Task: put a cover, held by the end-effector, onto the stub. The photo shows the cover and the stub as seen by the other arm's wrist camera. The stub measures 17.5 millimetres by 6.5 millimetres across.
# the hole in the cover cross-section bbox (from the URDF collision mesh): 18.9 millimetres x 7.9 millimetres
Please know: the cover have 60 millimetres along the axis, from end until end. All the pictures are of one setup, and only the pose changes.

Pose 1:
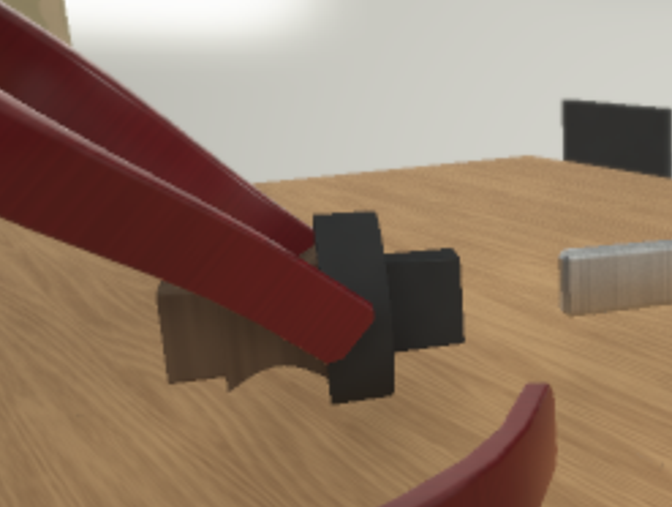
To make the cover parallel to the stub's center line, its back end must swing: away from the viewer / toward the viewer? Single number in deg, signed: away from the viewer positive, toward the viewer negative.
0
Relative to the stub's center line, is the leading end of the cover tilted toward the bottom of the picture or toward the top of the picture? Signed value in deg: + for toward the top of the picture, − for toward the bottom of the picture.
0
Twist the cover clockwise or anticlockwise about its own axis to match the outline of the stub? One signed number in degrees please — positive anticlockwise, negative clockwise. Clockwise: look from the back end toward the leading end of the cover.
0
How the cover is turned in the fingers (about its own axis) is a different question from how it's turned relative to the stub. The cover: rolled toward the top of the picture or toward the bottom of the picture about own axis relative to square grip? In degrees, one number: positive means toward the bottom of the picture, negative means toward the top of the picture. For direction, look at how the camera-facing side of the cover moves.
0
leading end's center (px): (458, 295)

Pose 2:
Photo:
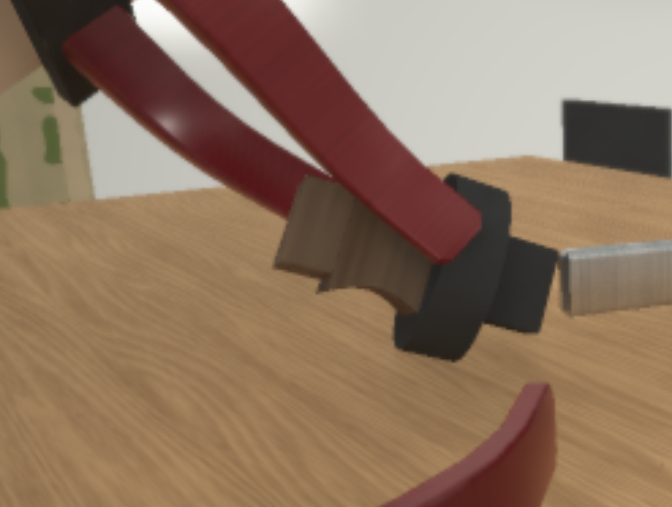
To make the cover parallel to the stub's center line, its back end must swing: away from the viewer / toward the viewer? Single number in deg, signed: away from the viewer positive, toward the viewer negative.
+6
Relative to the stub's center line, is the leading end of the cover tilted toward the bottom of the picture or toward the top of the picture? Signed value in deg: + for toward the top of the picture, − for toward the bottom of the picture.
-21
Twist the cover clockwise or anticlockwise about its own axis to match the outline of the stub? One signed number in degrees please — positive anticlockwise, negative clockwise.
-18
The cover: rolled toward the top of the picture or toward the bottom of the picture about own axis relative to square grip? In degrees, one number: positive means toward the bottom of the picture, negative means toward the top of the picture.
+9
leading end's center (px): (542, 292)

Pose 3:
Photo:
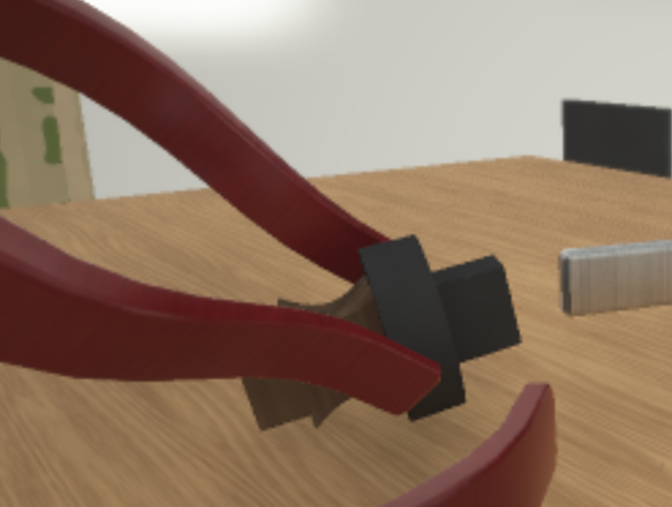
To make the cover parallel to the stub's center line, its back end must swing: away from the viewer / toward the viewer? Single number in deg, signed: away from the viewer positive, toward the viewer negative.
-2
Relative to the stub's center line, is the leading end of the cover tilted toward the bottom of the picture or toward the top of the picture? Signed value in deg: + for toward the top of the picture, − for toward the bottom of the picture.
+11
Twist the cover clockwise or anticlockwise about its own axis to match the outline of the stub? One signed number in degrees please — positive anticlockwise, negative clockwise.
+3
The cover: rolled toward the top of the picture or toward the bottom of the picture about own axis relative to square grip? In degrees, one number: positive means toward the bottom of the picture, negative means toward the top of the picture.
-18
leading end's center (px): (508, 298)

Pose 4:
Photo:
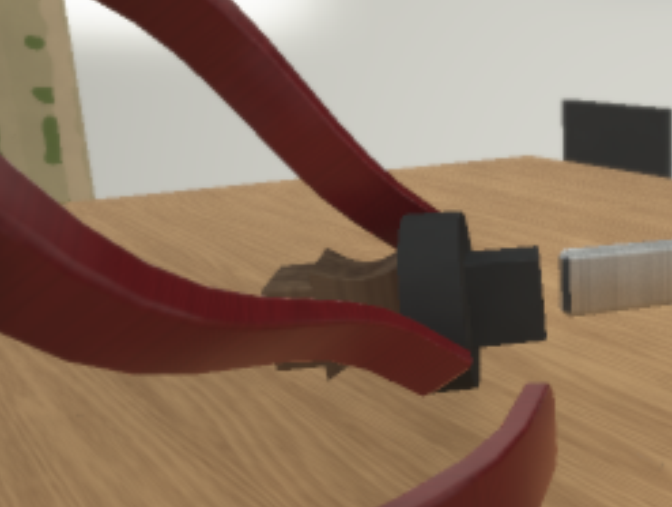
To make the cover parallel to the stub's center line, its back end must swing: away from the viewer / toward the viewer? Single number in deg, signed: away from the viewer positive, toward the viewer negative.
-14
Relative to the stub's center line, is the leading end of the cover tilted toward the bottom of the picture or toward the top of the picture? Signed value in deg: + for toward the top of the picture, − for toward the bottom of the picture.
-1
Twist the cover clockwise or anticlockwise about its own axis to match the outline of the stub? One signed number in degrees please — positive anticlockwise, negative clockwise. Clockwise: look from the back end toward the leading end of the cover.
+4
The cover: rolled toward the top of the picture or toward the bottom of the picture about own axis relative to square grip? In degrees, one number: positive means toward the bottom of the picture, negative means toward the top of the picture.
-29
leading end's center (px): (542, 292)

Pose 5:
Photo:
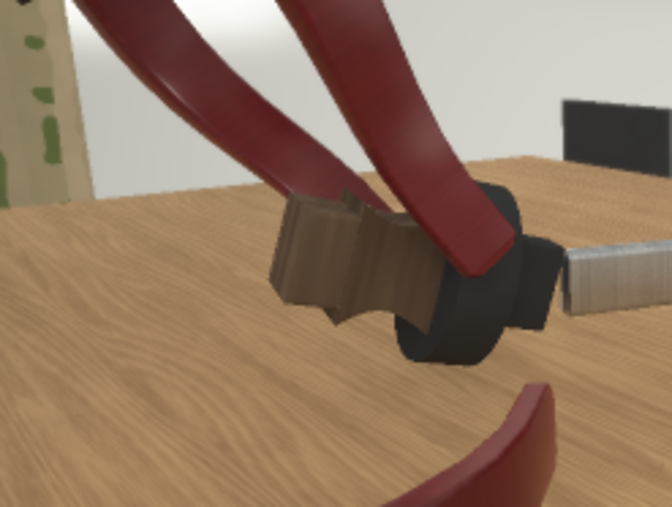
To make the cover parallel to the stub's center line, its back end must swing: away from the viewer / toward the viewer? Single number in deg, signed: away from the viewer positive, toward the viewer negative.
+15
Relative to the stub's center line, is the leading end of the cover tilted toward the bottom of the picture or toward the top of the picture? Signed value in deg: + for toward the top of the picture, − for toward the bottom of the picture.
-13
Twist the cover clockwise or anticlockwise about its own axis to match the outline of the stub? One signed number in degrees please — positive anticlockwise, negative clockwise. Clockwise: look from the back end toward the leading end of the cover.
+2
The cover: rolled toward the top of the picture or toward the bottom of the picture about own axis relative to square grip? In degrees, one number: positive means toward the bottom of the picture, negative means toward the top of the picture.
+23
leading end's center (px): (546, 284)

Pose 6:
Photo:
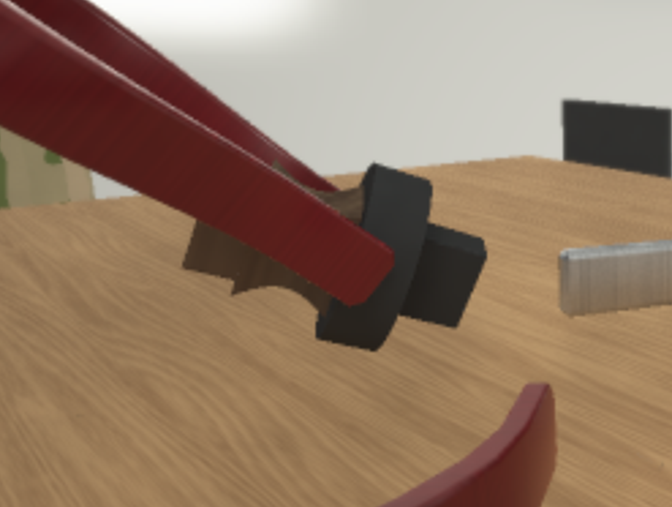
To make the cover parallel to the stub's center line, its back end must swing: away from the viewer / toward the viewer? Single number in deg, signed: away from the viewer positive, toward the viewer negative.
+5
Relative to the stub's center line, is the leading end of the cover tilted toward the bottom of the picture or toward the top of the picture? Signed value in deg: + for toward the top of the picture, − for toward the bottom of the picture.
-21
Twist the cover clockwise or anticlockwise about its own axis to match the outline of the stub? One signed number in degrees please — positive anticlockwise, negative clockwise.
+14
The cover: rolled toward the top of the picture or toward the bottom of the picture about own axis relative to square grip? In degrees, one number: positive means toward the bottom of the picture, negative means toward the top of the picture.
+14
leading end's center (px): (470, 283)

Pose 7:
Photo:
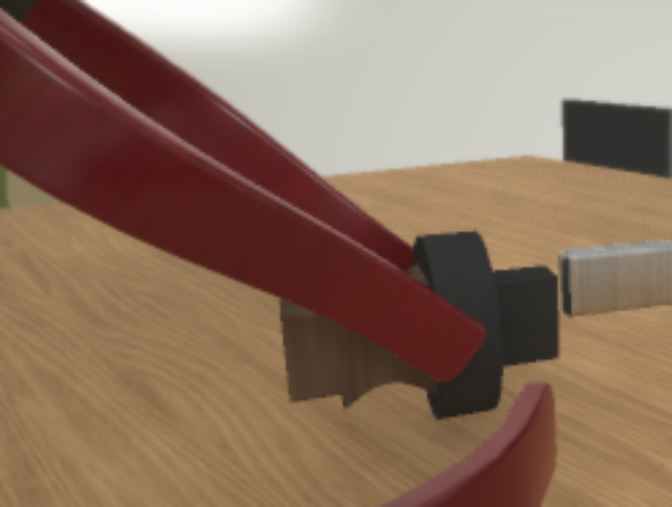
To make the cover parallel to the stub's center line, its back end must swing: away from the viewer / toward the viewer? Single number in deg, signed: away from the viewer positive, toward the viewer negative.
+1
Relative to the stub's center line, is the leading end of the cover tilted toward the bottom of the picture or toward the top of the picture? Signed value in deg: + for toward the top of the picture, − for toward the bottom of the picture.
0
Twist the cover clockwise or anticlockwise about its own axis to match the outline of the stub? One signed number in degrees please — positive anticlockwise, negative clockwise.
+1
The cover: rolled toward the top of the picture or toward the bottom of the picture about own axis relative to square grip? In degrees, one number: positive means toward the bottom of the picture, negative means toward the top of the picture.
0
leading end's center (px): (552, 311)

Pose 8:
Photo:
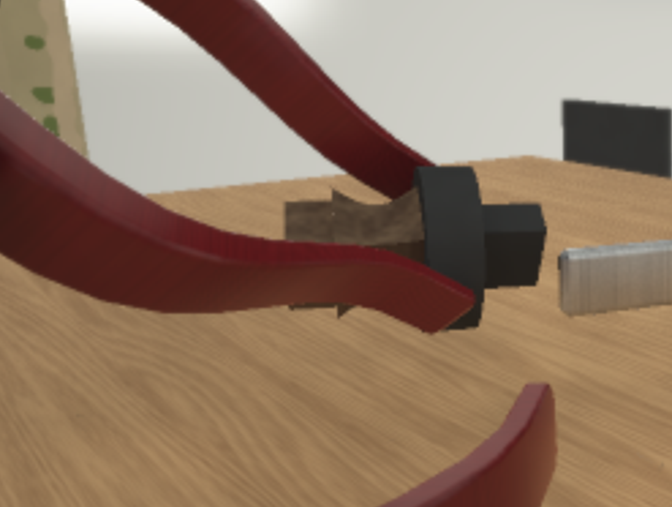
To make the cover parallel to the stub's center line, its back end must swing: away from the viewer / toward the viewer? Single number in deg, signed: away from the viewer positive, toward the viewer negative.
-1
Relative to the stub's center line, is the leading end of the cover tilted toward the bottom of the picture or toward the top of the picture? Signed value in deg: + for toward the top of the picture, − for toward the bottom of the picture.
-3
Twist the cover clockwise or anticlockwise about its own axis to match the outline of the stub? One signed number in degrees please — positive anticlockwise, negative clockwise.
+33
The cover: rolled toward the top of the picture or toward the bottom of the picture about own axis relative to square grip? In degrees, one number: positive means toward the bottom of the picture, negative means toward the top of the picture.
0
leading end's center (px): (538, 245)
